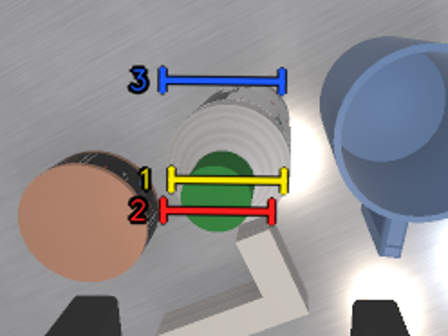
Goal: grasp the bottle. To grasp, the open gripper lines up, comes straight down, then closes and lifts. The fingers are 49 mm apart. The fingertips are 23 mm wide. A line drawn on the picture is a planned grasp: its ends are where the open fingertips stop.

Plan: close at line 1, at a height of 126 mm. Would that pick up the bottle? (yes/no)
yes
